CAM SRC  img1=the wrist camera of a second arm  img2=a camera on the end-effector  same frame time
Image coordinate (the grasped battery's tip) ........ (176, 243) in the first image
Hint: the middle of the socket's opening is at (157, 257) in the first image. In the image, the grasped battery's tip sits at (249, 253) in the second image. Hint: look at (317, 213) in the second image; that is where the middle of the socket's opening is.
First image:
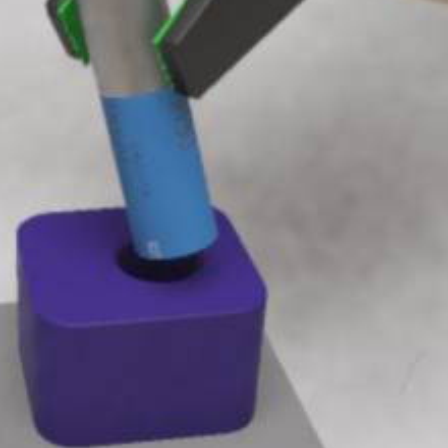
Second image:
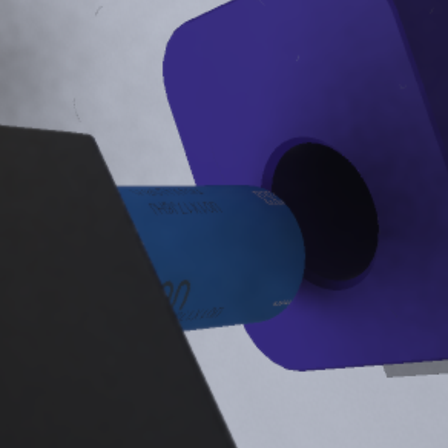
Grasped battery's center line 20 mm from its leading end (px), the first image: (152, 134)
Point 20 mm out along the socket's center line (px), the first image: (162, 158)
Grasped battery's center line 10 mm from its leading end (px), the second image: (187, 257)
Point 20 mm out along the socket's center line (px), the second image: (168, 268)
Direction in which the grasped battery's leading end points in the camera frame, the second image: [0.74, 0.03, 0.67]
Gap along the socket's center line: 0.60 cm
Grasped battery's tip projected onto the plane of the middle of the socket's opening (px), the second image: (290, 238)
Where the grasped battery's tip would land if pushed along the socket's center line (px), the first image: (175, 271)
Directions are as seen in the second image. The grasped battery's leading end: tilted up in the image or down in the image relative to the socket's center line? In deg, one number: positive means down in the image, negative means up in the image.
10.3
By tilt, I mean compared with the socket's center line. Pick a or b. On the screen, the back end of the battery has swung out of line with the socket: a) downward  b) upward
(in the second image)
b
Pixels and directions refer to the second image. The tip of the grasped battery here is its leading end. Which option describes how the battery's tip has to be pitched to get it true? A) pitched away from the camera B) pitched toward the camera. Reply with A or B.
B
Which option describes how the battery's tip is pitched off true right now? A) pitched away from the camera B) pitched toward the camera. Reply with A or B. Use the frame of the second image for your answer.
A
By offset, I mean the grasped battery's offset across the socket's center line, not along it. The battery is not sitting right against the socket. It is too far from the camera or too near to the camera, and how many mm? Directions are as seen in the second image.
Too far from the camera, by 5.3 mm.
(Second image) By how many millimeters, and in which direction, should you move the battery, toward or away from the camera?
5.3 mm toward the camera
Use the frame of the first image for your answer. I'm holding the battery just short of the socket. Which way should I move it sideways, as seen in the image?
Left.
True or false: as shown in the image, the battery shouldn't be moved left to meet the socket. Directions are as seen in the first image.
False
